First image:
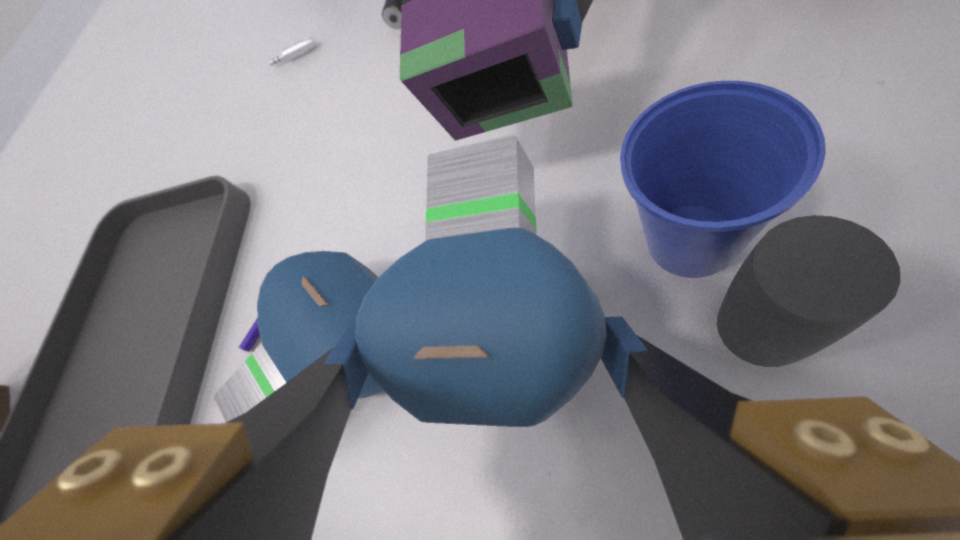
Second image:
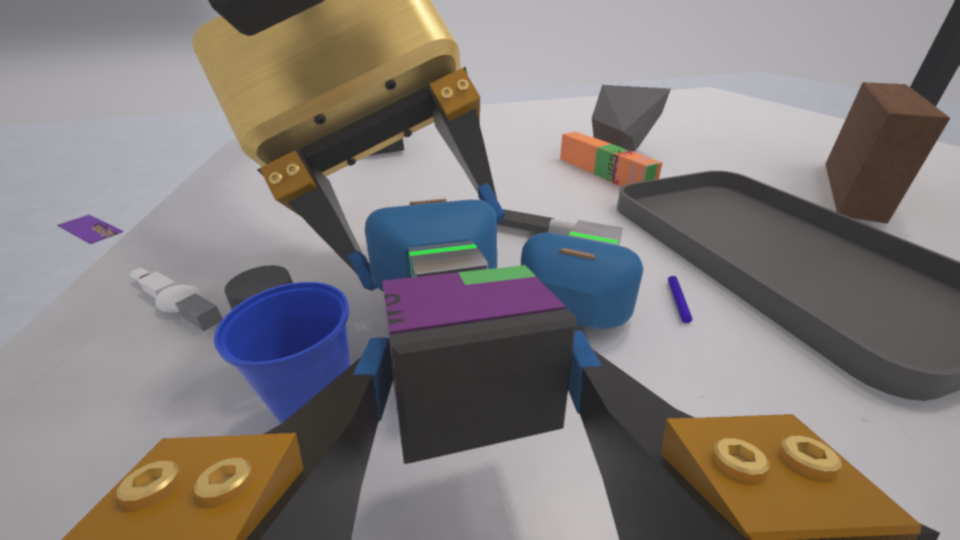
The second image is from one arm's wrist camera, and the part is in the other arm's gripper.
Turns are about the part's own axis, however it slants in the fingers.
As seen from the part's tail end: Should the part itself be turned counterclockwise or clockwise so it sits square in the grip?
clockwise
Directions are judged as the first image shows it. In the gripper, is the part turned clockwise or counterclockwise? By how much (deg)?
22° counterclockwise
